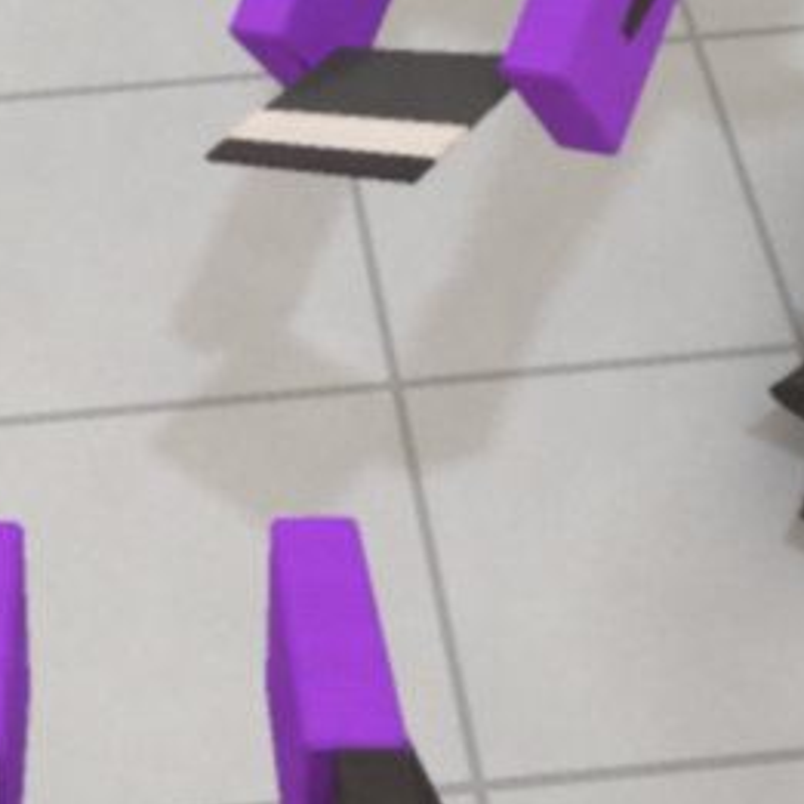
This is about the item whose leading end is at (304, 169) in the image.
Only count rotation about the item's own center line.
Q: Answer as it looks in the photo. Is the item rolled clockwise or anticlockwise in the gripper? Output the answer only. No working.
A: Anticlockwise
